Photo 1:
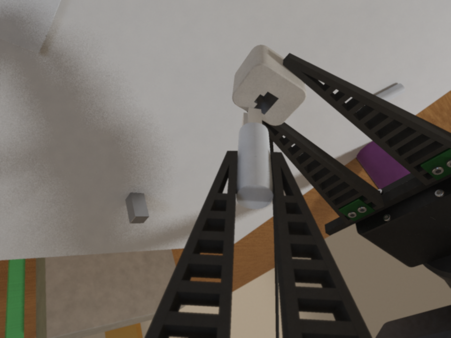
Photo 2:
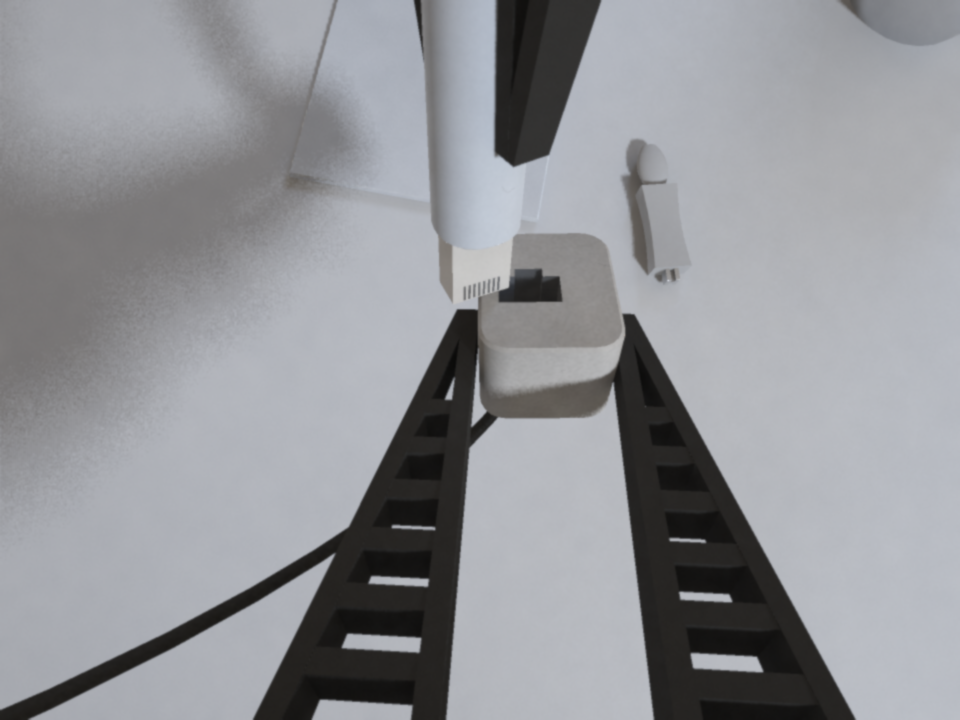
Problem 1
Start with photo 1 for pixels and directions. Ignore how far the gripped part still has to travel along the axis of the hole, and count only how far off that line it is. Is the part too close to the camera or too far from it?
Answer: Too far
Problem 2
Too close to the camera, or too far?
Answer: Too far.
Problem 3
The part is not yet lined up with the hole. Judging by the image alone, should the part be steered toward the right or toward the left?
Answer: Toward the right
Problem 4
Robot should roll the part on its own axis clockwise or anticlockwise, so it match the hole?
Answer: clockwise
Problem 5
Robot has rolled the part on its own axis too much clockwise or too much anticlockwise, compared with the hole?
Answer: anticlockwise
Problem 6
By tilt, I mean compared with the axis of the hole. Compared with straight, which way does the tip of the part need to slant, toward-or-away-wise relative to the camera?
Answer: Toward the camera
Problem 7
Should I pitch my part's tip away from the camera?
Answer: No.
